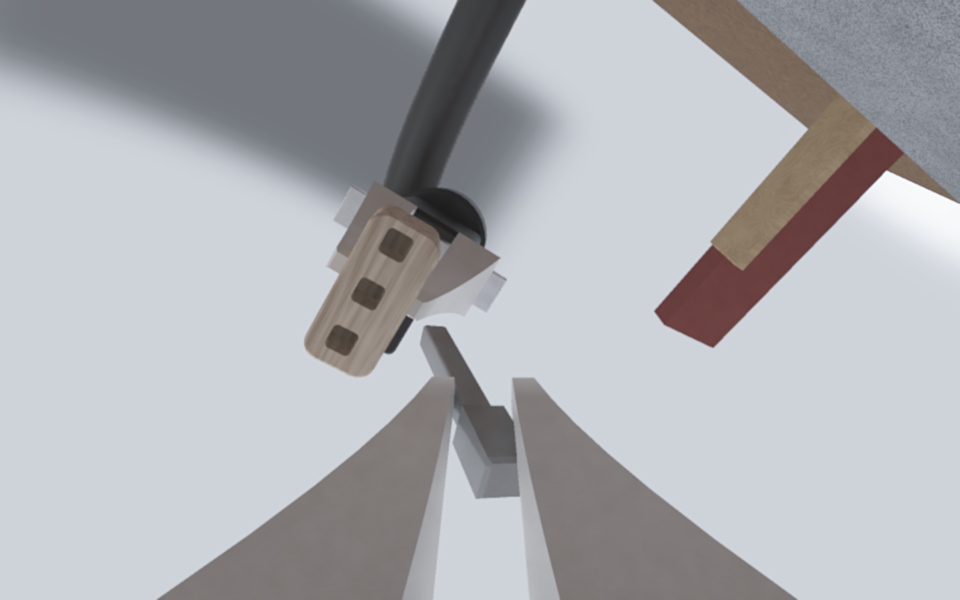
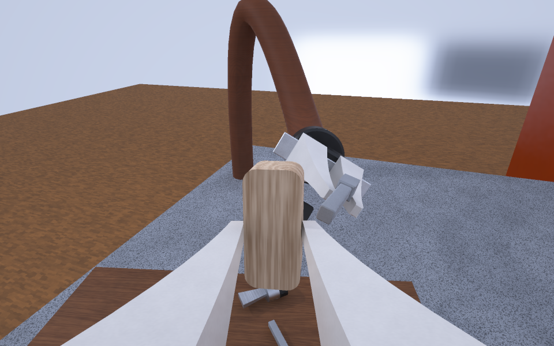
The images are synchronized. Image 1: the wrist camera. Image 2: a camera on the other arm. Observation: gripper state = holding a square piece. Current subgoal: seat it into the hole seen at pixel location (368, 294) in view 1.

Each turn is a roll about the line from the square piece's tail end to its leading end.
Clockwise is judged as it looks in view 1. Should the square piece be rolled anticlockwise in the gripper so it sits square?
Yes
